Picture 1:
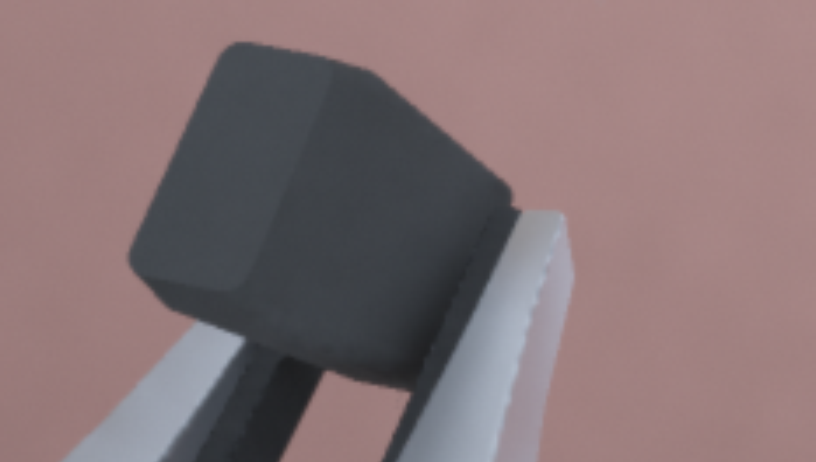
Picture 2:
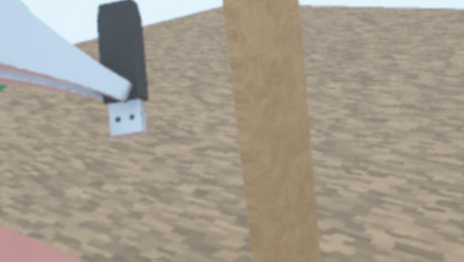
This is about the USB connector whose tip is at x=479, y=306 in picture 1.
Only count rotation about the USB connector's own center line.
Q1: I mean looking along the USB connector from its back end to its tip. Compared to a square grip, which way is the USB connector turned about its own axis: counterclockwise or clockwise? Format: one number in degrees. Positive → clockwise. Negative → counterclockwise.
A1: 9
